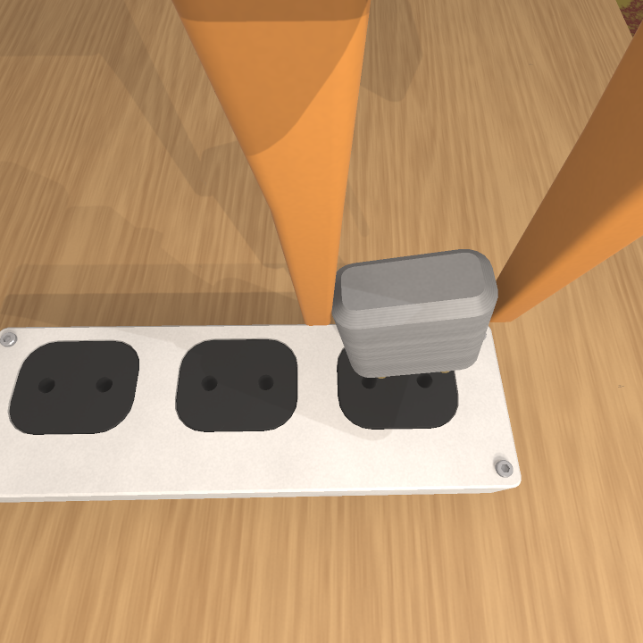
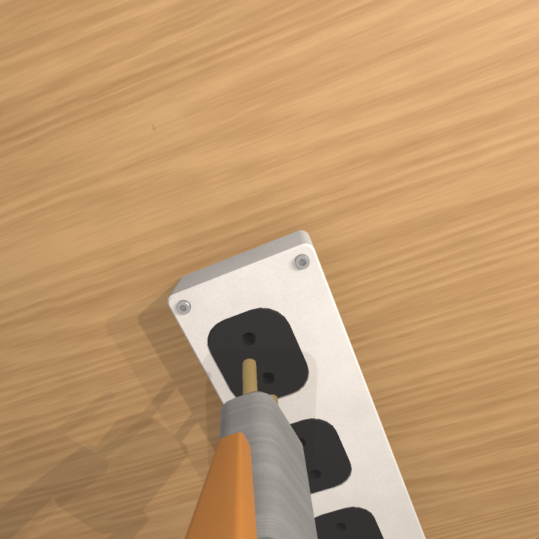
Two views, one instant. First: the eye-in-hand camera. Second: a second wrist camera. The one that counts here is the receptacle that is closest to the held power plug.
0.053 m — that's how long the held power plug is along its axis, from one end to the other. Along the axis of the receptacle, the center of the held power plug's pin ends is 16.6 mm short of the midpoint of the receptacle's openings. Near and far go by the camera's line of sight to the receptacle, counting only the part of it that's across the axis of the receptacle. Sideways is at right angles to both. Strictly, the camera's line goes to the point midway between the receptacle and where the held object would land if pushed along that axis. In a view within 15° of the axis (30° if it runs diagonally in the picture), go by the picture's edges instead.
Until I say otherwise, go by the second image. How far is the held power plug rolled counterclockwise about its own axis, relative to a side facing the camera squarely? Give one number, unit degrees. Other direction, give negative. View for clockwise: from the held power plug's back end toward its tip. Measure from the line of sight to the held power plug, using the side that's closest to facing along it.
+21
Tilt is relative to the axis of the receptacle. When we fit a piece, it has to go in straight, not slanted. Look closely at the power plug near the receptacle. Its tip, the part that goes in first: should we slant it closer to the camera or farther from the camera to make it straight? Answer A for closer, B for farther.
B
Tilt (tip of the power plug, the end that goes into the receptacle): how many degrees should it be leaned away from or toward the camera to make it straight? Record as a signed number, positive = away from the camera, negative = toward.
11°
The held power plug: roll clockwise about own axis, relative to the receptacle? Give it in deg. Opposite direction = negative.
-1
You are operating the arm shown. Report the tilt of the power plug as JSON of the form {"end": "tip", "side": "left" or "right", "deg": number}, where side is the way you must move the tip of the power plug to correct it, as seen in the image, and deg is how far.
{"end": "tip", "side": "right", "deg": 5}
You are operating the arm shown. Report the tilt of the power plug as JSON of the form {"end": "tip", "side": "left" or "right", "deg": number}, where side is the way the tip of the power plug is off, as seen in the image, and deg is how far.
{"end": "tip", "side": "left", "deg": 5}
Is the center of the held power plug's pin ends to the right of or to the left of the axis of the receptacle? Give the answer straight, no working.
right
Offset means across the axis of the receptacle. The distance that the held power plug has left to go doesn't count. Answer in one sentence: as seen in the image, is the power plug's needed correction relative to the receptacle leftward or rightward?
Its needed correction is leftward.
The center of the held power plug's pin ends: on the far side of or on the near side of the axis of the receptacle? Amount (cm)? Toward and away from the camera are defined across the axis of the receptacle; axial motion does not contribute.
0.24 cm to the near side
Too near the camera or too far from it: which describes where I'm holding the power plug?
Too near the camera.
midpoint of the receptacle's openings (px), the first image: (396, 380)
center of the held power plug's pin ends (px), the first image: (412, 369)
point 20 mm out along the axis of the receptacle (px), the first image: (408, 359)
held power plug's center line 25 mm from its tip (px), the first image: (411, 336)
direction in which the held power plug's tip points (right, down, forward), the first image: [0.19, 0.43, 0.88]
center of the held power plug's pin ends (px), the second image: (260, 380)
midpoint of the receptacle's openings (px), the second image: (258, 358)
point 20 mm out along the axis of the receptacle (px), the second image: (257, 392)
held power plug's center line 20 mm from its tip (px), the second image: (264, 433)
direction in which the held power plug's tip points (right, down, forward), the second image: [-0.07, -0.51, 0.85]
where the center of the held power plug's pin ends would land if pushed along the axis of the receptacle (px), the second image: (261, 353)
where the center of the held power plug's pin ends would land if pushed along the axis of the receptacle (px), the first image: (402, 386)
